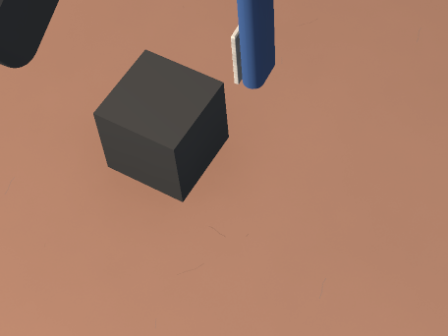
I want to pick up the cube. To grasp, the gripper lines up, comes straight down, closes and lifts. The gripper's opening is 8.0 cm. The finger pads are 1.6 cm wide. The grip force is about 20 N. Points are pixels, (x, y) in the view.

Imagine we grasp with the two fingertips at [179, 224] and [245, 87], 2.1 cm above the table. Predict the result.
It slips out as the fingers close.
